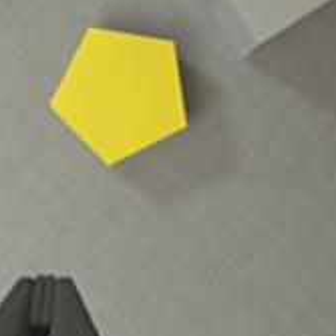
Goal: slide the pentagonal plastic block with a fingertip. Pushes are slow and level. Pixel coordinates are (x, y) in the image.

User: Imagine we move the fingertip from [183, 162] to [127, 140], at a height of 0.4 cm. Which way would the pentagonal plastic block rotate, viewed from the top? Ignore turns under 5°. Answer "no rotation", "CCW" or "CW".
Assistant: CW
